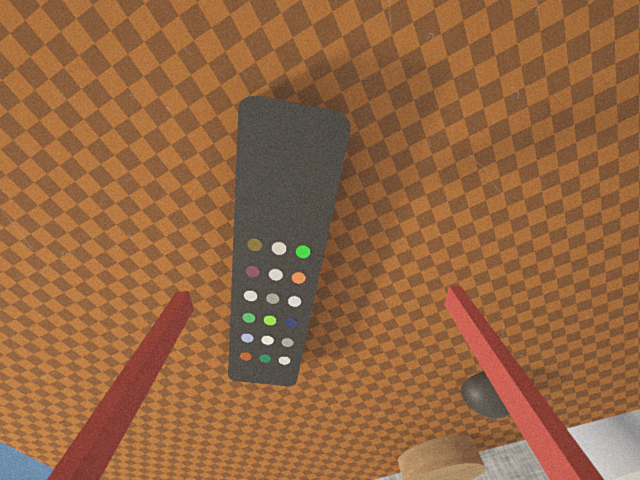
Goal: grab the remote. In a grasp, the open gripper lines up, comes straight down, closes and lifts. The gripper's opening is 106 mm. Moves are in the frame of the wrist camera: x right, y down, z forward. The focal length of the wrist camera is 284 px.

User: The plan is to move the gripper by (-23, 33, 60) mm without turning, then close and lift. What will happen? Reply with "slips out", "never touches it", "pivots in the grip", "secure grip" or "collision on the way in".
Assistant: secure grip

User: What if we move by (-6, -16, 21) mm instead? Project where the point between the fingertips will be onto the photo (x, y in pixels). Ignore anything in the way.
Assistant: (306, 254)

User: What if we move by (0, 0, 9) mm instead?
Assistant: (320, 292)

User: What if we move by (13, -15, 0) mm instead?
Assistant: (350, 260)

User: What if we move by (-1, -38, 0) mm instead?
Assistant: (318, 205)

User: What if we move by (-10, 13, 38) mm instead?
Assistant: (302, 306)
